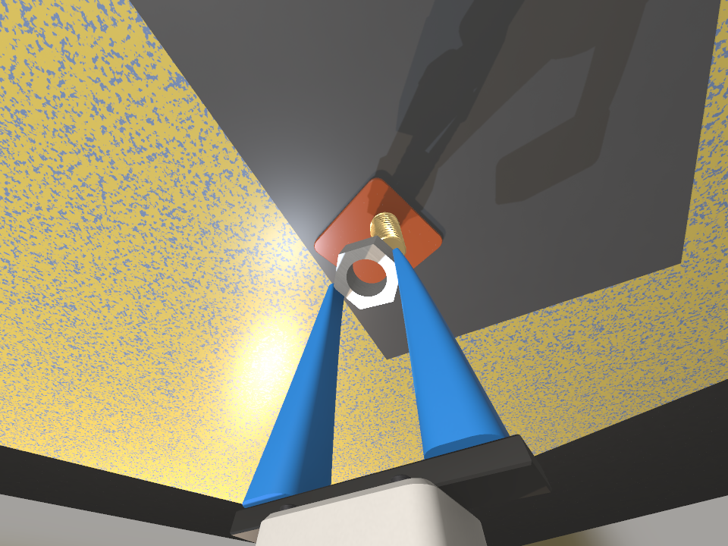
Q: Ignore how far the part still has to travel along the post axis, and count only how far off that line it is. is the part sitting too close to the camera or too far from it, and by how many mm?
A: too far from the camera, 7 mm

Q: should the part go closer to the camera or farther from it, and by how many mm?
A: closer to the camera, 7 mm

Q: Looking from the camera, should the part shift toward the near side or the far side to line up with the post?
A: Near side

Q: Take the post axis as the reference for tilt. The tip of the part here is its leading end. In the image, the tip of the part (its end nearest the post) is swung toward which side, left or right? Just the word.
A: right

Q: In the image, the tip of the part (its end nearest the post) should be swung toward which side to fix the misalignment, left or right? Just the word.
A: left

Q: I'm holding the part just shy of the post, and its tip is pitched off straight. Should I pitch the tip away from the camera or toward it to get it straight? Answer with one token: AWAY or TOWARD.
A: TOWARD

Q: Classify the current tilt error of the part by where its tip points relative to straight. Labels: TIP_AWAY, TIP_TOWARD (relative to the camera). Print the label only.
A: TIP_AWAY

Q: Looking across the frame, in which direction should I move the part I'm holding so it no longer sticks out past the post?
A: To the right.
